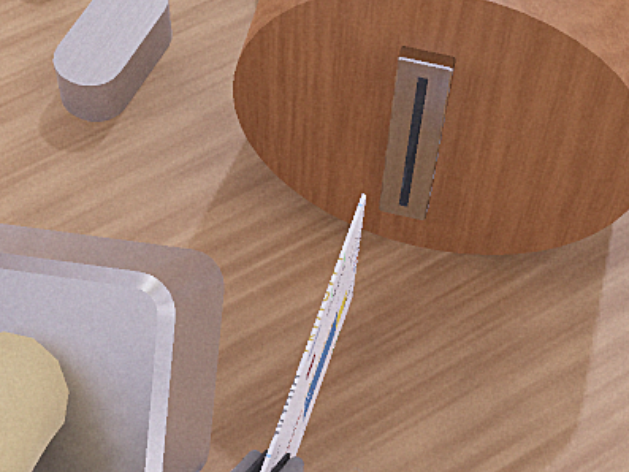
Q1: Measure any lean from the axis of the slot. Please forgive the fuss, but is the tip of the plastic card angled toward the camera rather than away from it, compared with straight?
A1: Yes
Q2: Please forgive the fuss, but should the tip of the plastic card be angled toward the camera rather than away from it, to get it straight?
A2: No
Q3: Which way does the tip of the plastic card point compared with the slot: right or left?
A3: Right
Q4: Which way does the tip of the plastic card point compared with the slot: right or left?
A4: Right
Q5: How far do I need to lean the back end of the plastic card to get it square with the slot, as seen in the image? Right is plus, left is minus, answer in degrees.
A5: 4.3°
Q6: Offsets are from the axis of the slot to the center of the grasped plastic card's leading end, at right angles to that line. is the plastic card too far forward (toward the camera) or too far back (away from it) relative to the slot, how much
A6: too far back, 6 mm
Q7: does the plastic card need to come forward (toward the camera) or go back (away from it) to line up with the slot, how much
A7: forward, 6 mm
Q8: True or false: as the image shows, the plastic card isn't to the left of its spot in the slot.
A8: False
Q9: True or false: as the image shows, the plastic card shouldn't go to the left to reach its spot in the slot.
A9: True
